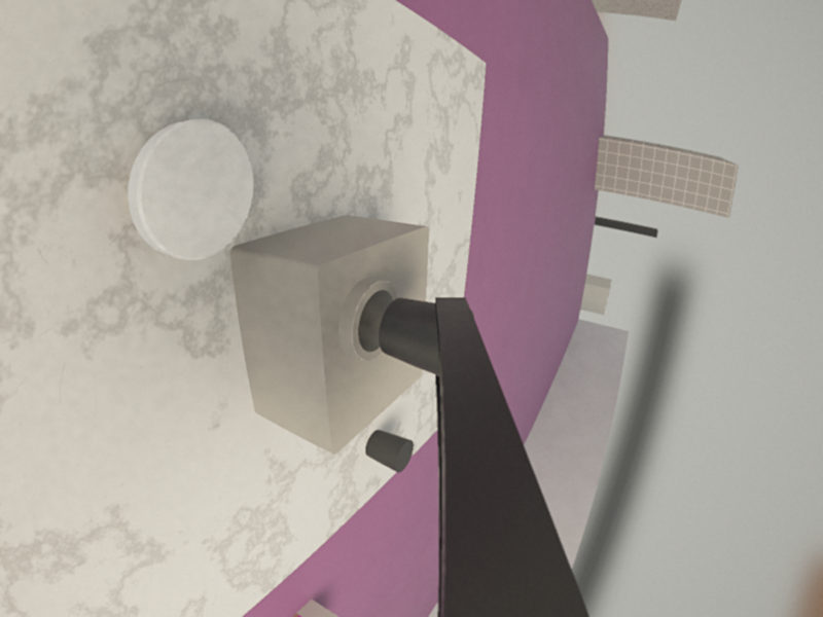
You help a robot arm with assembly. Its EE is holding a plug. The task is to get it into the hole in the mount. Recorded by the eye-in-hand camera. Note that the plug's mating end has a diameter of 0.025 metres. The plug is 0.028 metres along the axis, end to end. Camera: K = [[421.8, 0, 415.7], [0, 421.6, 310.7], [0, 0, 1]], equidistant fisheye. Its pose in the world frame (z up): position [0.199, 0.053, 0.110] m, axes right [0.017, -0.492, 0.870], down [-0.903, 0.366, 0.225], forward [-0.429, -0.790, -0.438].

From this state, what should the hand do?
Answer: It's lined up and straight, so guide it straight in.

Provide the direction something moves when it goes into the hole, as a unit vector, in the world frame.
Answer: [0.00, 0.00, -1.00]

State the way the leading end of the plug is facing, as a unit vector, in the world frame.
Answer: [0.00, 0.00, -1.00]

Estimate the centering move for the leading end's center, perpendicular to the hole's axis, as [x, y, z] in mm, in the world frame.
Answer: [0.0, 0.0, 0.0]

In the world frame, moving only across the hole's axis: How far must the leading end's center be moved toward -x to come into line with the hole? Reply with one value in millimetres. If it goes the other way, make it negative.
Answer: 0

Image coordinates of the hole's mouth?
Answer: [377, 321]

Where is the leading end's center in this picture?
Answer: [394, 326]

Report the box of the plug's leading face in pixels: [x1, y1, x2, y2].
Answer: [378, 297, 409, 354]

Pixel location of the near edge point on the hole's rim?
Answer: [360, 316]

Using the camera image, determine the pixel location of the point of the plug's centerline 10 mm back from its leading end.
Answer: [417, 332]

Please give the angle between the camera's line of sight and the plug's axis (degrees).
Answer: 62°

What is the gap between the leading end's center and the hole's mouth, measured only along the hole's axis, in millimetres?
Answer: 8 mm

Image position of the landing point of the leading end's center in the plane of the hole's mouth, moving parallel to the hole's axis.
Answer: [377, 321]

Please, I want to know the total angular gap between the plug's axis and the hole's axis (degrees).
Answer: 0°
